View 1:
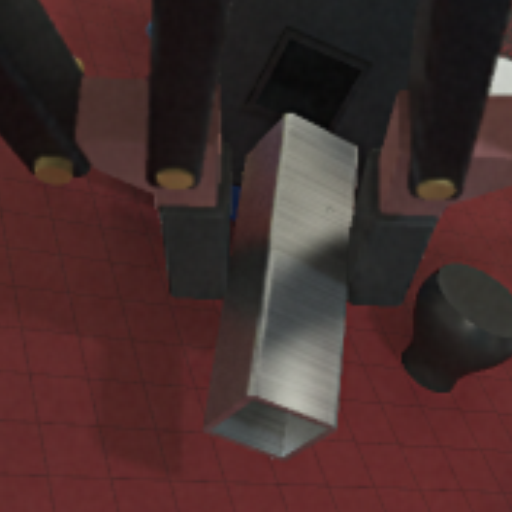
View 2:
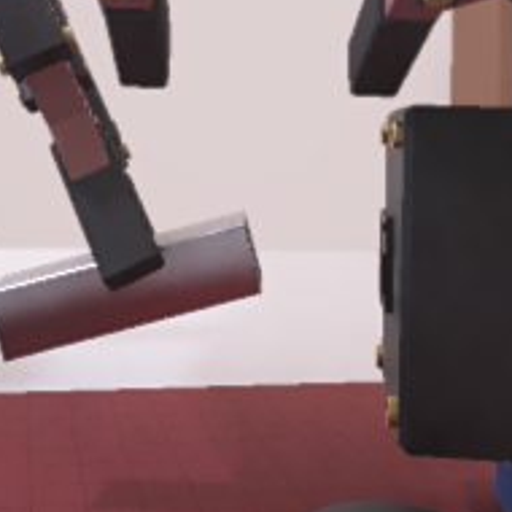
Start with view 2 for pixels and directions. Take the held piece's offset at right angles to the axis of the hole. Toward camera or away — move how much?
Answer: 2.1 mm toward the camera.
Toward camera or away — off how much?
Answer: 2.1 mm away from the camera.
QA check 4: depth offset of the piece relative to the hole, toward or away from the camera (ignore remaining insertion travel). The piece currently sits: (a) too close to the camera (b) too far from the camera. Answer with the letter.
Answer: b
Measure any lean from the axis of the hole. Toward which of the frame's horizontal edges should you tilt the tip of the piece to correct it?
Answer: Toward the bottom edge
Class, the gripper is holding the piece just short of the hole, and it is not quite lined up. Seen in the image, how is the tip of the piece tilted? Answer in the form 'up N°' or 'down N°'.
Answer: up 17°
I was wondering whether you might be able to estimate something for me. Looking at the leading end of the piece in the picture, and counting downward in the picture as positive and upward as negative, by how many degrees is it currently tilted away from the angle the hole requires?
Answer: -17°
